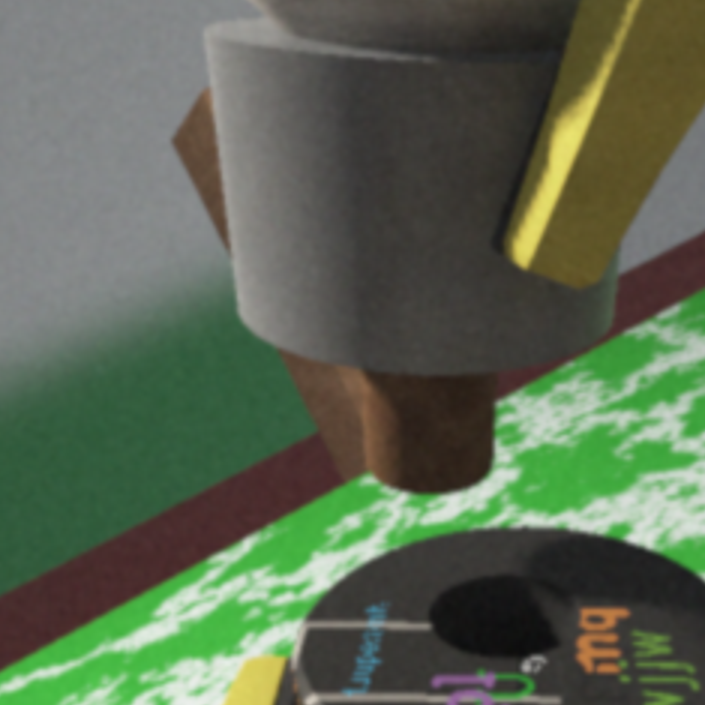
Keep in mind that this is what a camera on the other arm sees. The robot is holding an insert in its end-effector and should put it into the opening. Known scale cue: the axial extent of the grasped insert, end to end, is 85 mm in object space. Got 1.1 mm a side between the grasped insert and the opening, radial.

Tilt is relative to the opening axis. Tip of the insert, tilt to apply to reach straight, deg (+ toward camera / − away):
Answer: 5°
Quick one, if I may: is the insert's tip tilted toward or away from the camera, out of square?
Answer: Away
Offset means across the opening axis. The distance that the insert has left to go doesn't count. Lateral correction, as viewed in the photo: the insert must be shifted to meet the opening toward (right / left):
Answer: Right
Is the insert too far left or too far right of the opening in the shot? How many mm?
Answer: Left, 8.7 mm
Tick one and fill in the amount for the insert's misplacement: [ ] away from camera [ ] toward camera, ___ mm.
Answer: Away from camera, 15.2 mm
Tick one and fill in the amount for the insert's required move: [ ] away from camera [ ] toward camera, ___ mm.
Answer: Toward camera, 15.2 mm
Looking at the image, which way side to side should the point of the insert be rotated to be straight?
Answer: Right
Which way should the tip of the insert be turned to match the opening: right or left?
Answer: Right
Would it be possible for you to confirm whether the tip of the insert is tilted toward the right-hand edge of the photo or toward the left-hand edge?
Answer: It is tilted toward the left-hand edge.
